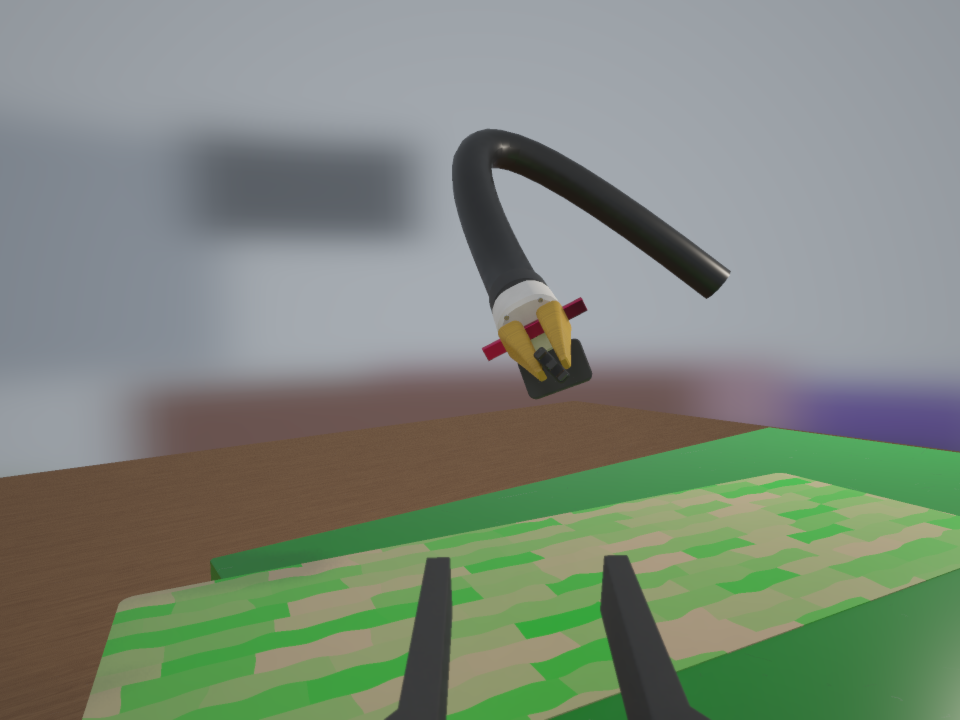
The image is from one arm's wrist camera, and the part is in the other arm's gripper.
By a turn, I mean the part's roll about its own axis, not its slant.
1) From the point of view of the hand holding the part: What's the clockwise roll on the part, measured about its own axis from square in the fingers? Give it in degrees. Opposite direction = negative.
17.4
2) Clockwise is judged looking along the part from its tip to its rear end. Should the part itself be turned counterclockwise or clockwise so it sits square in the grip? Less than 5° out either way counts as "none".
clockwise
